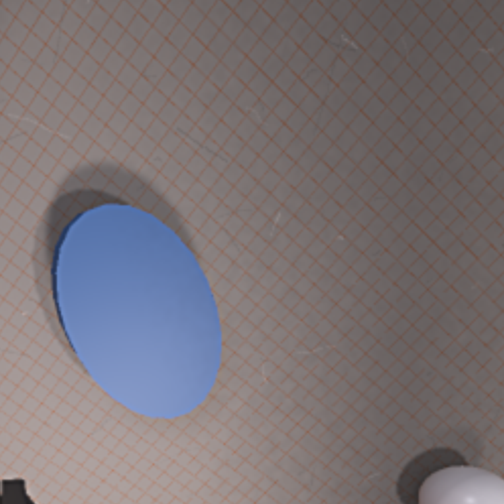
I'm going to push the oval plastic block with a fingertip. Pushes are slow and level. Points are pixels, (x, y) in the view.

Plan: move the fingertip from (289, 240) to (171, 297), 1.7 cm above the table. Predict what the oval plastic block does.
It slides along with almost no turn.
